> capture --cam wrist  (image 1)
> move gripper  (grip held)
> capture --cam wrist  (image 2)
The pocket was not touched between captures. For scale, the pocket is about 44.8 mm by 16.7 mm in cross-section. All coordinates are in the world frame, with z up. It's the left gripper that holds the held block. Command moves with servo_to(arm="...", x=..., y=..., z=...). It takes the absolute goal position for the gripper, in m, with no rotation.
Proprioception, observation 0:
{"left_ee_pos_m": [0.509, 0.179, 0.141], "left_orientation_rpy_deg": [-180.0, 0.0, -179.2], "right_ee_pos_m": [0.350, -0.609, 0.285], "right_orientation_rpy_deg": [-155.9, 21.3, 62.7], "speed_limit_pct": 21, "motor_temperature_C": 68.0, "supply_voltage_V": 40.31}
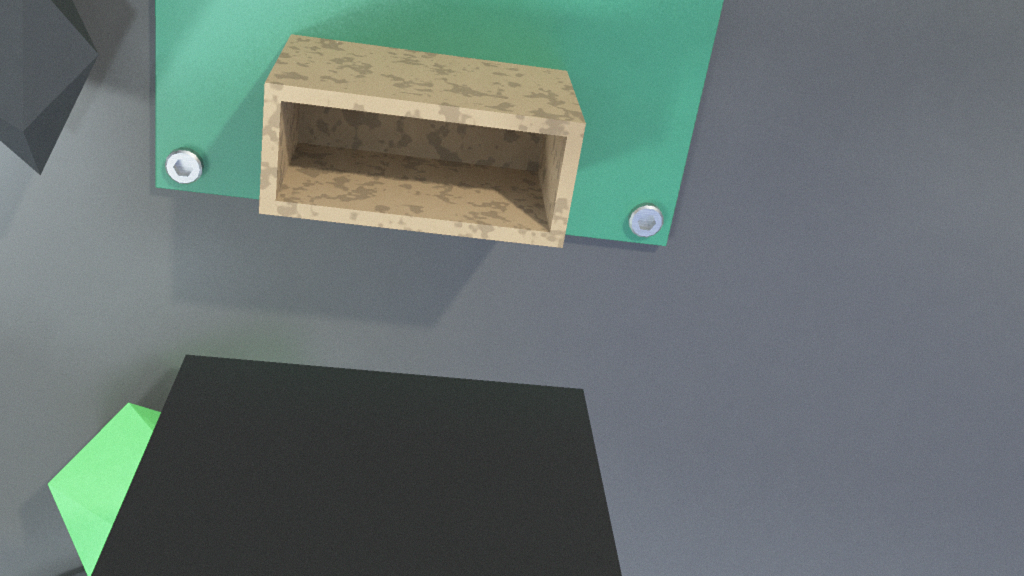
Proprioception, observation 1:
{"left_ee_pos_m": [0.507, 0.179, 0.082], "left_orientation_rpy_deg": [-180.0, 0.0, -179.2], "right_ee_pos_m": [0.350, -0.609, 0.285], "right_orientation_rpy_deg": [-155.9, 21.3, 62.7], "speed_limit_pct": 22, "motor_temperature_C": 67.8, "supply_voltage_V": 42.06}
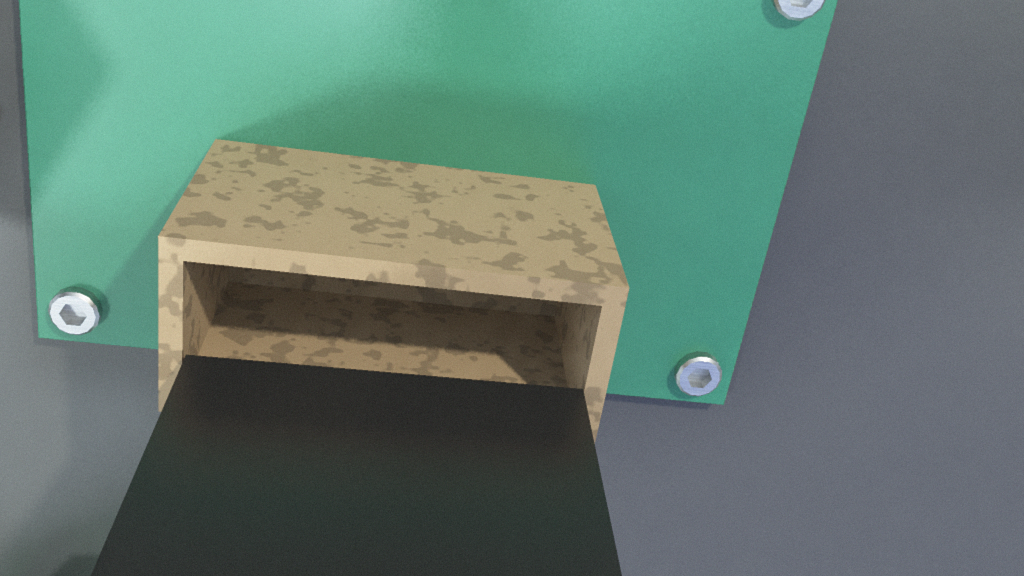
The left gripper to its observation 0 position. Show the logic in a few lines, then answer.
Now at [0.507, 0.179, 0.082]
Move by [0.002, 0.000, 0.059]
x: 0.507 + 0.002 = 0.509
y: 0.179 + 0.000 = 0.179
z: 0.082 + 0.059 = 0.141
=> servo_to(arm="left", x=0.509, y=0.179, z=0.141)
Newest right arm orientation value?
[-155.9, 21.3, 62.7]
